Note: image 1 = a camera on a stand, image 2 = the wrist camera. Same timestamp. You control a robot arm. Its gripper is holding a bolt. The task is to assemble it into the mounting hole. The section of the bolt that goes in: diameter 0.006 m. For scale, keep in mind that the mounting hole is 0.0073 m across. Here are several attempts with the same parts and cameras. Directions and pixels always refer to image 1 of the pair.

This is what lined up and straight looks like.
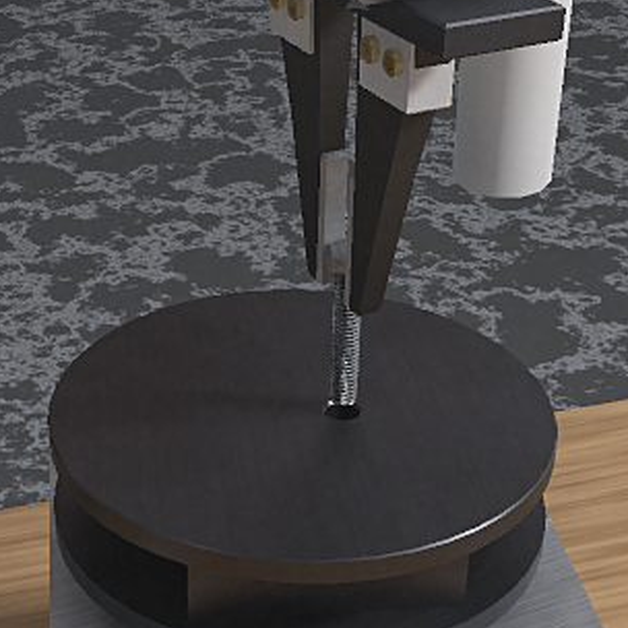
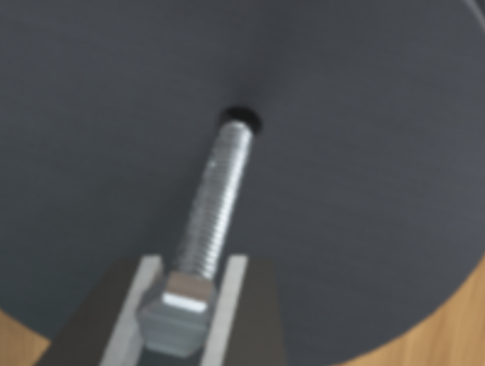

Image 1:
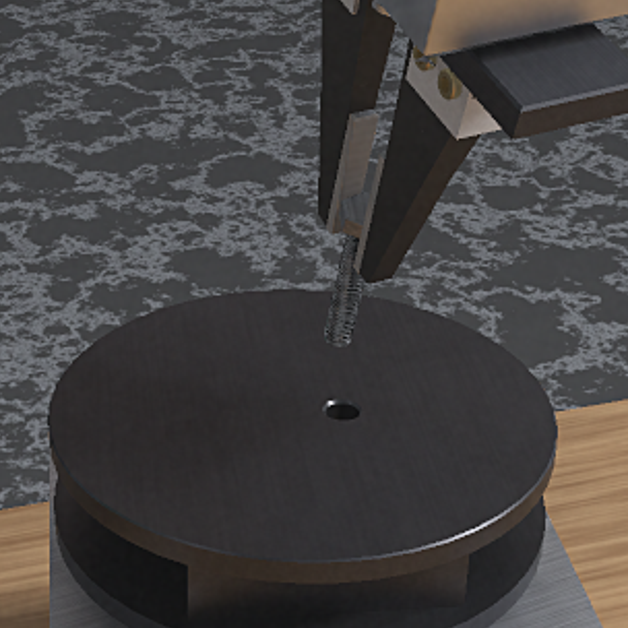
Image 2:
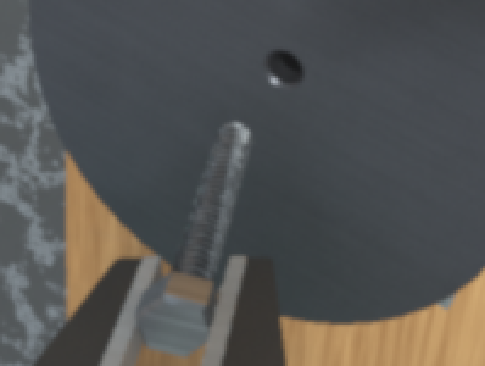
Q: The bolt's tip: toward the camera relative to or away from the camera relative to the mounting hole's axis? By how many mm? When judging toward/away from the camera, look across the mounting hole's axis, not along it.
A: 1.1 mm toward

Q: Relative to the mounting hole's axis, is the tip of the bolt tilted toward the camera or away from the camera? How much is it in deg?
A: 16.4° away

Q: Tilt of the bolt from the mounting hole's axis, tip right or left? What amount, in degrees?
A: 7.4° left

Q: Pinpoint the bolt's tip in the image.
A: (337, 337)

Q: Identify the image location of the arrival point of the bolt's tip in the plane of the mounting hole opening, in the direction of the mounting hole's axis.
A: (334, 411)

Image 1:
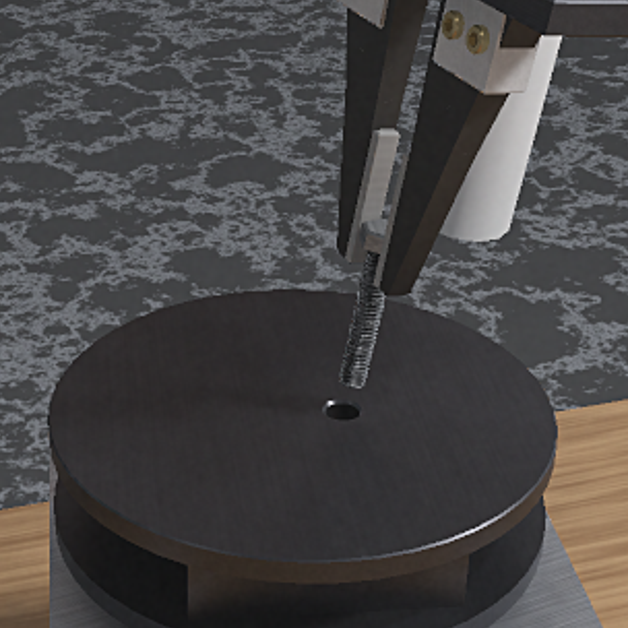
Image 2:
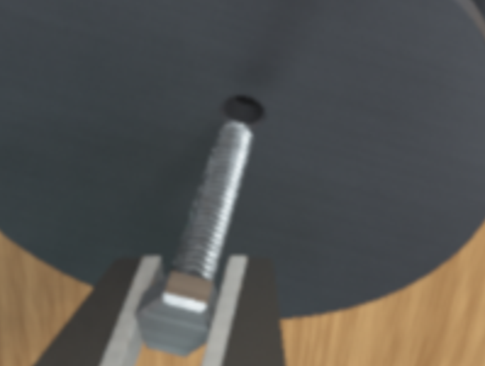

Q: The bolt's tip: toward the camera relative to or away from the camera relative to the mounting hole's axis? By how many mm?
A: 0.4 mm away

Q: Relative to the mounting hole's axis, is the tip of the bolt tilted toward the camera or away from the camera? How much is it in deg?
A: 2.4° toward

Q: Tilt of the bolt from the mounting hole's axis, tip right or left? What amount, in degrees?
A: 8.8° left

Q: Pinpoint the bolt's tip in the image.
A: (351, 382)

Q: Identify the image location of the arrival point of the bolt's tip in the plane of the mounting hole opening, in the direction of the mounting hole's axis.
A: (350, 409)

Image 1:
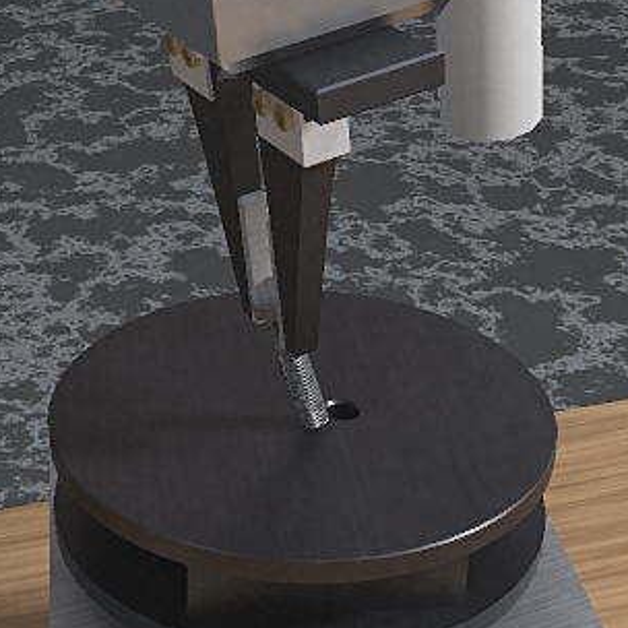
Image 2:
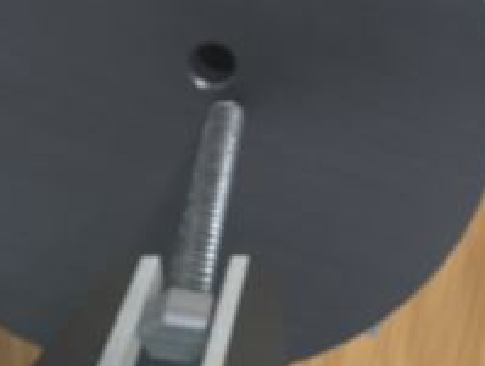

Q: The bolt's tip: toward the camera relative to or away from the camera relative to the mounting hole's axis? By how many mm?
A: 6.2 mm toward

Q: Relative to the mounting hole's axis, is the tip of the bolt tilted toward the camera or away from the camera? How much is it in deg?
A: 11.6° away

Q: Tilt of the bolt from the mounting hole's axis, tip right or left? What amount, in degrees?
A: 15.4° right

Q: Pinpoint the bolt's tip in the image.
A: (315, 419)

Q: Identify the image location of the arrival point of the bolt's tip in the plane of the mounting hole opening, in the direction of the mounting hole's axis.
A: (315, 423)

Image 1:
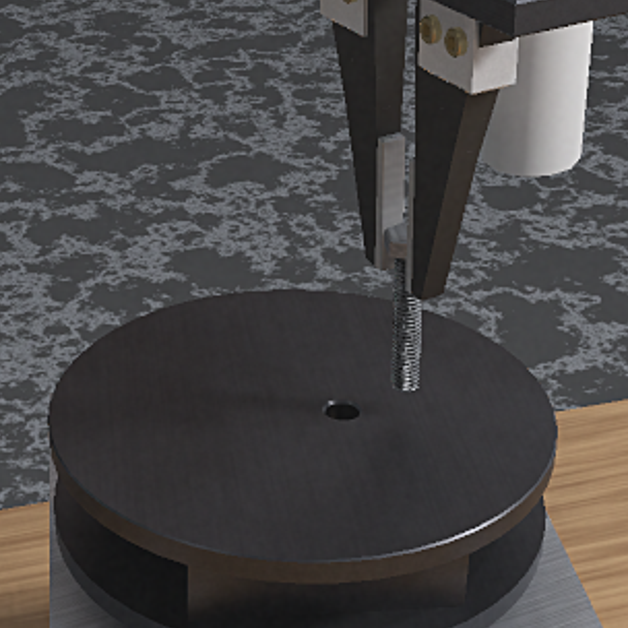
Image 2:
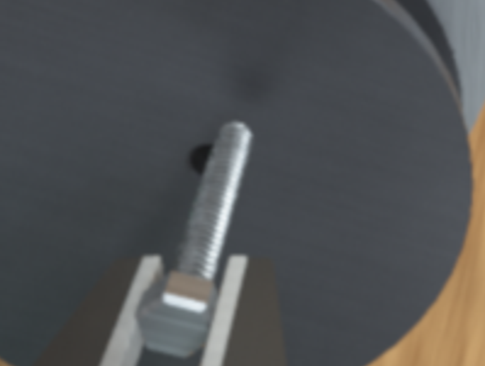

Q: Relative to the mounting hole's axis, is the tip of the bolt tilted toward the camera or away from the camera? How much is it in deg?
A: 0.6° away

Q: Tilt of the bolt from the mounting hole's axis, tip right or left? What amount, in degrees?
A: 1.9° right

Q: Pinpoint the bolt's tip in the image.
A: (404, 385)

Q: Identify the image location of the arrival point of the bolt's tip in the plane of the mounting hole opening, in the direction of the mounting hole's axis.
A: (402, 413)
